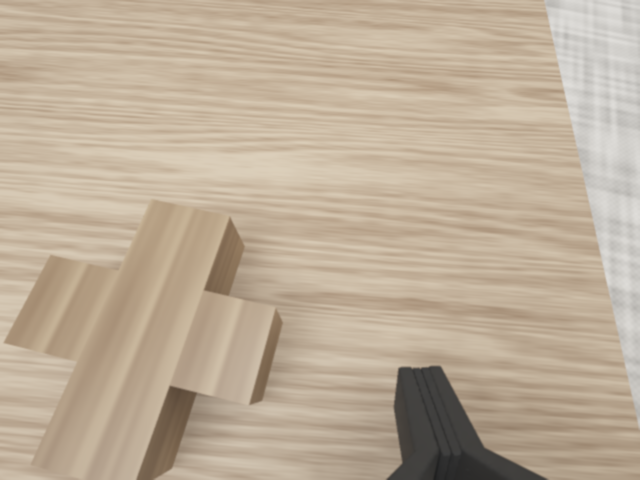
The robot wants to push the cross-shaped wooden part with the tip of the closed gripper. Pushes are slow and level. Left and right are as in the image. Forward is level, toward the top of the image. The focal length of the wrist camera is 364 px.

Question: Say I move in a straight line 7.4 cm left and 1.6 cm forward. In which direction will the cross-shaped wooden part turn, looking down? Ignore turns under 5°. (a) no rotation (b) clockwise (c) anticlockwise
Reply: a

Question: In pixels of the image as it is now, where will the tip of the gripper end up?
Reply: (172, 331)

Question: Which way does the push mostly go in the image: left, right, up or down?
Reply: left

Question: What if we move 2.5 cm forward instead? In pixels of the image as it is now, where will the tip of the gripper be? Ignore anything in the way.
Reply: (409, 304)
